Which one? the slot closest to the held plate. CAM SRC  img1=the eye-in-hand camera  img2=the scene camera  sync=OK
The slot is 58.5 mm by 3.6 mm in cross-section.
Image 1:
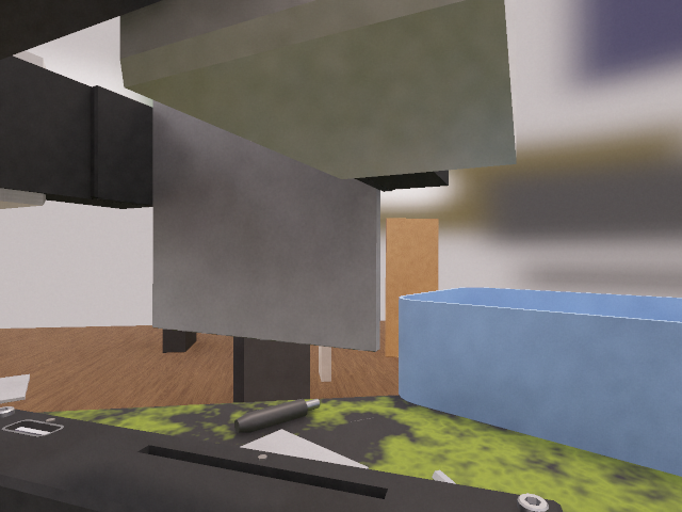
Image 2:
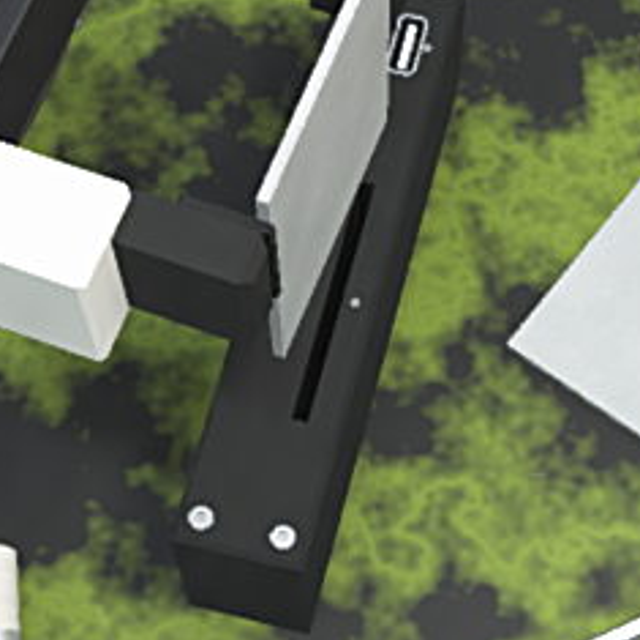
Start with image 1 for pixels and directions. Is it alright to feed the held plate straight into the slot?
Not yet. Twist the held plate 7° counterclockwise, as seen from its upper end. Then slide it straight in.
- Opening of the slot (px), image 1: (251, 468)
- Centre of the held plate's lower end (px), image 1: (251, 337)
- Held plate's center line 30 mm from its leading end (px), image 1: (252, 197)
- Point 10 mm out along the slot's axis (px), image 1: (251, 422)
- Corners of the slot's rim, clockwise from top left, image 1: (136, 452), (148, 445), (388, 488), (384, 499)
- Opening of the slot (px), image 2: (334, 298)
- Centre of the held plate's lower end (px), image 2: (331, 234)
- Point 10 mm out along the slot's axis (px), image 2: (333, 277)
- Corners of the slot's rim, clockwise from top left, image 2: (359, 180), (375, 184), (307, 422), (291, 418)
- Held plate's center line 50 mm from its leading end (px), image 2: (326, 93)
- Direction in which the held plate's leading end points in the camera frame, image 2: [0.03, 0.33, 0.94]
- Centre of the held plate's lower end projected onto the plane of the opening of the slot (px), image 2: (334, 298)
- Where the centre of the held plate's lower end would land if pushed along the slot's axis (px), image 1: (251, 469)
